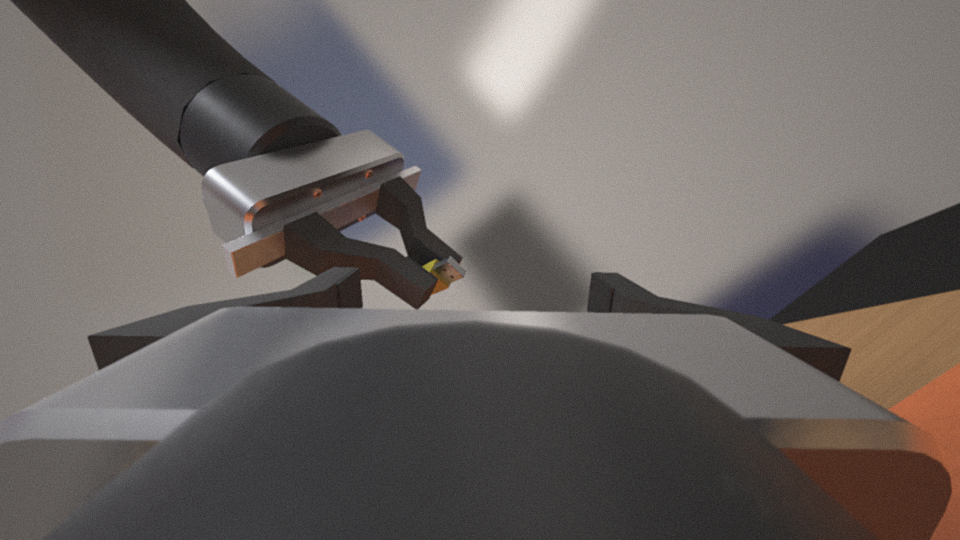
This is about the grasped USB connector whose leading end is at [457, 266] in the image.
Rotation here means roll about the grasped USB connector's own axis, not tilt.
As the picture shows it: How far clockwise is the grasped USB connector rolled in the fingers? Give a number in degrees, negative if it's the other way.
-17
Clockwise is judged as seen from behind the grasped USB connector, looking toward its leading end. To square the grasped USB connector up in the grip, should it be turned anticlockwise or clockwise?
anticlockwise
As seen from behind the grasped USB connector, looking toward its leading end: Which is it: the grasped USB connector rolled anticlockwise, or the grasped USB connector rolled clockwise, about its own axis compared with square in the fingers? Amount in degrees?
clockwise, 17°
